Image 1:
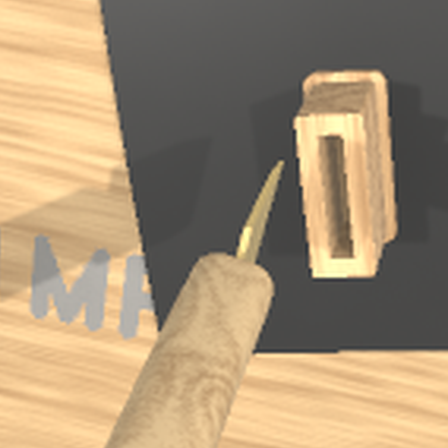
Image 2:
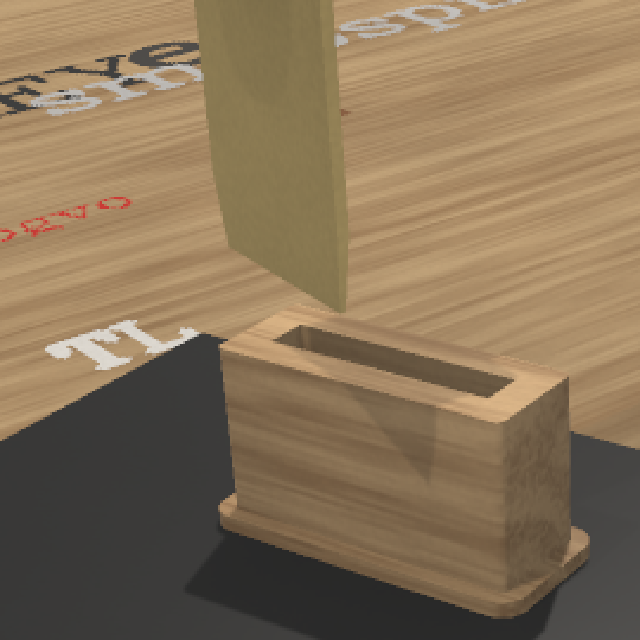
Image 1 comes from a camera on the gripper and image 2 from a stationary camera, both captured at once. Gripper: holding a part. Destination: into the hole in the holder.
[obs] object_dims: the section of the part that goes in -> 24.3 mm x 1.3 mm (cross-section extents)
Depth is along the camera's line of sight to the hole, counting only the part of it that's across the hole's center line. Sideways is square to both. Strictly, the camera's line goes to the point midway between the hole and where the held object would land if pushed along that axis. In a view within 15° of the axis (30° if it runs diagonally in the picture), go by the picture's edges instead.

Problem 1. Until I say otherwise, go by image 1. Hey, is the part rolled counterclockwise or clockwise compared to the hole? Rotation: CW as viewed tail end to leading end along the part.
clockwise
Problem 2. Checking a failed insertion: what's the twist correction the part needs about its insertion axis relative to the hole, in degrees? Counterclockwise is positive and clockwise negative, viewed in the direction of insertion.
21°
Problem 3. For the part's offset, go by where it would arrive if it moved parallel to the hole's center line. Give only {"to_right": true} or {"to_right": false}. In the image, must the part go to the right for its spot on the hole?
{"to_right": true}
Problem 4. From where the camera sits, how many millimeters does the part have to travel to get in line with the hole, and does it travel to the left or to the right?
11.7 mm, to the right
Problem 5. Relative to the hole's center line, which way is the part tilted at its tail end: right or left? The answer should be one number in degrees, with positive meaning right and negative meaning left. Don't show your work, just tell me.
0
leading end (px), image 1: [267, 209]
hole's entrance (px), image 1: [336, 198]
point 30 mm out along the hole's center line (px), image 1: [310, 268]
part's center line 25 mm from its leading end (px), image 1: [239, 270]
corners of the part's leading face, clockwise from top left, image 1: [280, 161], [283, 162], [256, 256], [253, 255]
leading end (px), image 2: [284, 278]
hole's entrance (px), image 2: [390, 359]
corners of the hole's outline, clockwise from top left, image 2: [271, 341], [300, 324], [515, 379], [488, 398]
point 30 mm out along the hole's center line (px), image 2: [373, 77]
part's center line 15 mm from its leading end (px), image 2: [271, 129]
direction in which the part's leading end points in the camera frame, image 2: [0.03, 0.86, 0.51]
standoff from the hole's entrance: 12.4 mm
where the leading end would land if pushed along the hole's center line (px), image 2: [295, 392]
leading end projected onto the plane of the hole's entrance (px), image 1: [280, 183]
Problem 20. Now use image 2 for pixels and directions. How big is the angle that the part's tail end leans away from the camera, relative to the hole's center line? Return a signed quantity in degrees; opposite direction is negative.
0
